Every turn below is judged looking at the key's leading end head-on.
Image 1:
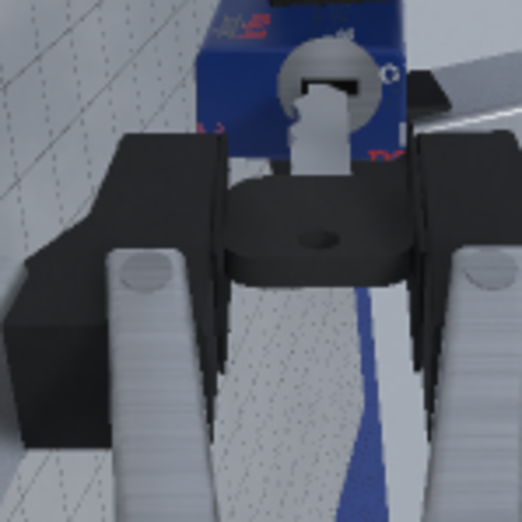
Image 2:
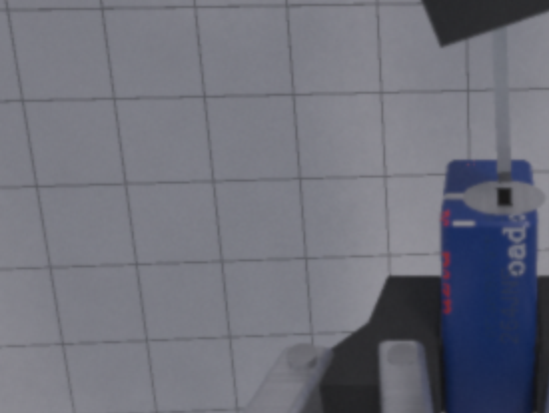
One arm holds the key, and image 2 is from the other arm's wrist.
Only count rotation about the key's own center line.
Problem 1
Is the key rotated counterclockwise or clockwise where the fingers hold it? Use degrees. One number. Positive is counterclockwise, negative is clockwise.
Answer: 0
